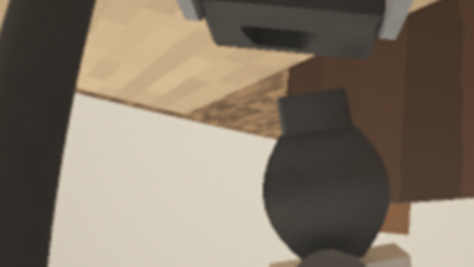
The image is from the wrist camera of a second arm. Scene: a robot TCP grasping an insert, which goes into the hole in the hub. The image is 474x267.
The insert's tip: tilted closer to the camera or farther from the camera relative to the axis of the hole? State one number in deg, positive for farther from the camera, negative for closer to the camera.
-11
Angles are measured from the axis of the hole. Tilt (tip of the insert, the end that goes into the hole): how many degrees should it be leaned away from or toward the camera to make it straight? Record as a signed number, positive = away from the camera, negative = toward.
11°
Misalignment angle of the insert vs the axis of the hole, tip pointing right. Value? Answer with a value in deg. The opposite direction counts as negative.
-14
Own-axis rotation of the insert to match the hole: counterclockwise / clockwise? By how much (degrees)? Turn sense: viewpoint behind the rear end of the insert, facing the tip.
1° counterclockwise
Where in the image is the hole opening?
[279, 38]
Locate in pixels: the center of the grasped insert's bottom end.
[310, 94]
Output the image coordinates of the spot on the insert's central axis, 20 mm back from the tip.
[321, 166]
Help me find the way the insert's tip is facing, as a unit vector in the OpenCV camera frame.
[-0.15, -0.98, 0.13]
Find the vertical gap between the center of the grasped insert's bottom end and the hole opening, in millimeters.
15
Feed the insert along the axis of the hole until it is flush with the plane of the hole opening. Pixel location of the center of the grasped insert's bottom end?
[315, 42]
